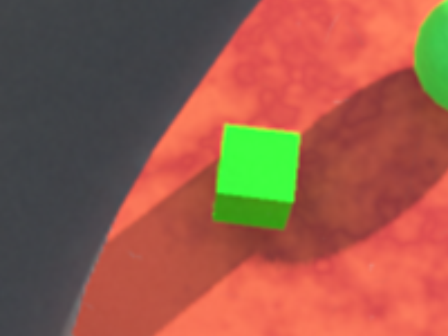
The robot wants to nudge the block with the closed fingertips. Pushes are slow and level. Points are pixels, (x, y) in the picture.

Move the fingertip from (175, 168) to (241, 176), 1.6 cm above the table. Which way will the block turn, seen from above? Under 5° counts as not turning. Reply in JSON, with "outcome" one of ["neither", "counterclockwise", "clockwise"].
{"outcome": "neither"}
